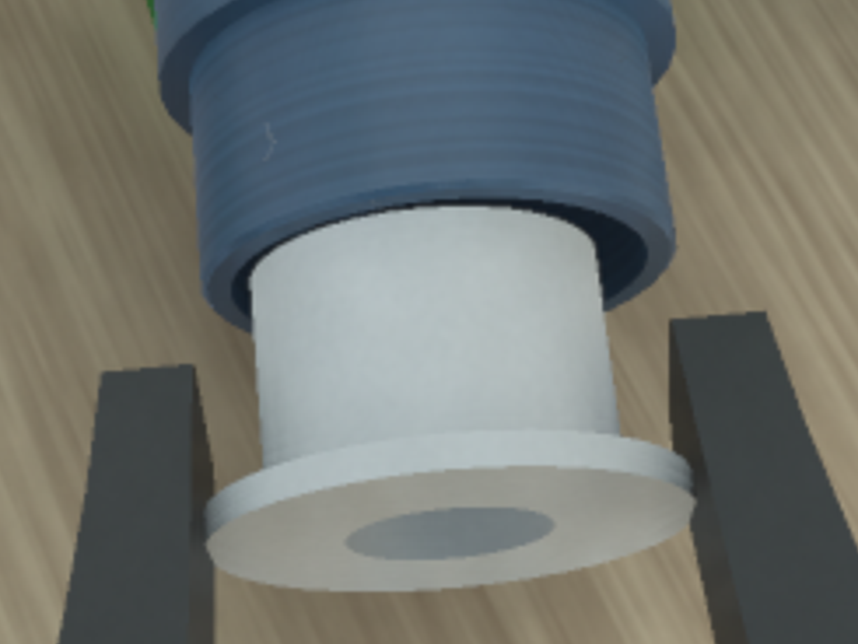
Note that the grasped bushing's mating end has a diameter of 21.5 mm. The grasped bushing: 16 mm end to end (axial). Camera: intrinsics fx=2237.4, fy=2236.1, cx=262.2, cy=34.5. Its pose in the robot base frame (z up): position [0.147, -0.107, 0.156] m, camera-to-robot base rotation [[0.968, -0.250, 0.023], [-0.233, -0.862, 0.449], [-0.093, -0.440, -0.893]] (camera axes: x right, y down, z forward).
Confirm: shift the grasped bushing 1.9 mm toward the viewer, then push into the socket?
Not yet. That move goes the wrong way. Move the grasped bushing 1.9 mm away from the viewer. Then push it straight in.

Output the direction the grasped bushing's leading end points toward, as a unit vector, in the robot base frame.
[0.17, 0.99, 0.00]

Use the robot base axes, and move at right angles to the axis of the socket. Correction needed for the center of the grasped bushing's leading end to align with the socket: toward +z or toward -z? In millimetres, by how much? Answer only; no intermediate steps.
-z, 1.8 mm

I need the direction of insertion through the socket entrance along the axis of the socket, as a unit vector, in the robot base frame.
[0.17, 0.99, 0.00]

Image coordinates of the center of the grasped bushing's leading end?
[422, 272]

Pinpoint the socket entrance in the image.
[438, 278]

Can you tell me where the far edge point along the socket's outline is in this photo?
[444, 344]

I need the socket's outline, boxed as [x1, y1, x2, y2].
[230, 198, 647, 346]

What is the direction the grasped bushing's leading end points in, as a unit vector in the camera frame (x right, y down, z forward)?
[-0.07, -0.89, 0.44]

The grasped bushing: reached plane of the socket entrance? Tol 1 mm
Yes

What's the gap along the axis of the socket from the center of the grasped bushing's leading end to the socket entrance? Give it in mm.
0.2 mm

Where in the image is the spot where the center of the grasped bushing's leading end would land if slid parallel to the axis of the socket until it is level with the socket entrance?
[422, 269]

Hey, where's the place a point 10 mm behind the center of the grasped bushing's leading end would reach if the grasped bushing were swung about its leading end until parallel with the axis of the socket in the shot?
[438, 427]
